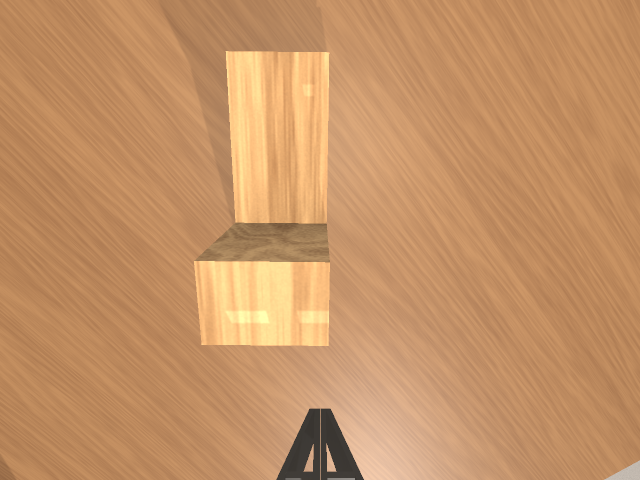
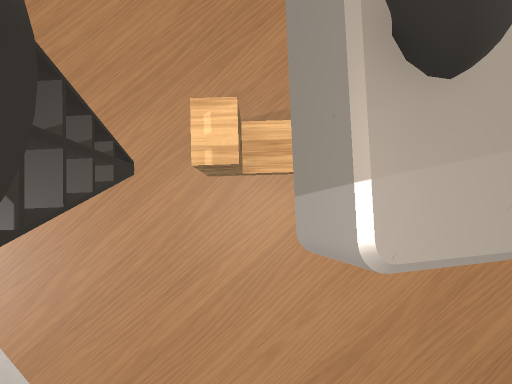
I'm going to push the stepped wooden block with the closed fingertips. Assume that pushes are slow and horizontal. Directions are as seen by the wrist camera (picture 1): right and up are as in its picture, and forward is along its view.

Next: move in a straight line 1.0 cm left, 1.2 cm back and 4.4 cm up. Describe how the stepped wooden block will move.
It slides along with almost no turn.
